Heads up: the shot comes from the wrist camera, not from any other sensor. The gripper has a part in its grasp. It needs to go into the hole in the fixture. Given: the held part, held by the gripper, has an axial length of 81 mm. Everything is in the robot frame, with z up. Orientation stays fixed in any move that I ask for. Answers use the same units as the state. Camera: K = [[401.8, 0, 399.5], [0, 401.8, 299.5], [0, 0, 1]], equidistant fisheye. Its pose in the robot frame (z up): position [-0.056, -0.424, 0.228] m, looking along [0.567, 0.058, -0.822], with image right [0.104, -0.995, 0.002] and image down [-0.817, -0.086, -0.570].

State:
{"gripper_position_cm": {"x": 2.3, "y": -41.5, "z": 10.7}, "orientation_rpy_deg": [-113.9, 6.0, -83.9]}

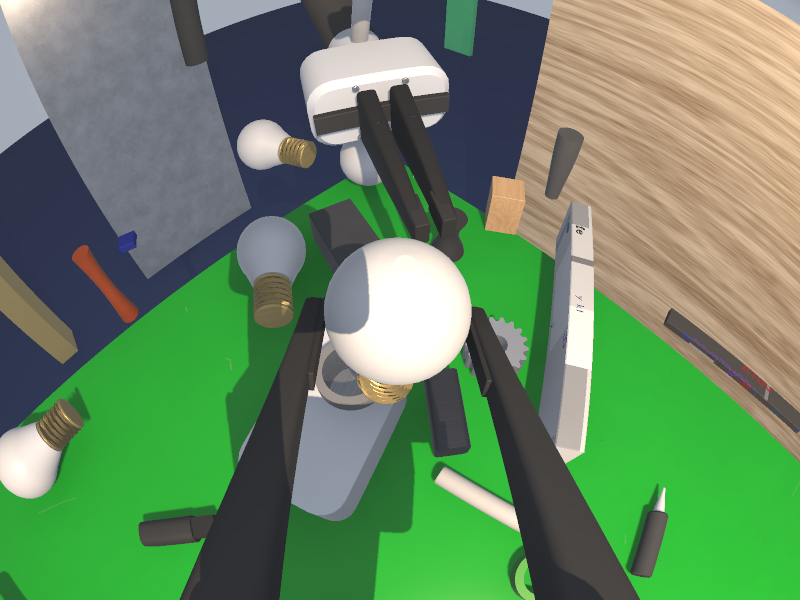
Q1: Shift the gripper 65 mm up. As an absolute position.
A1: {"x": 2.3, "y": -41.5, "z": 17.2}
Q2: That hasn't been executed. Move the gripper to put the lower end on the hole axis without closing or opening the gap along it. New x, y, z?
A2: {"x": 2.9, "y": -39.7, "z": 10.7}
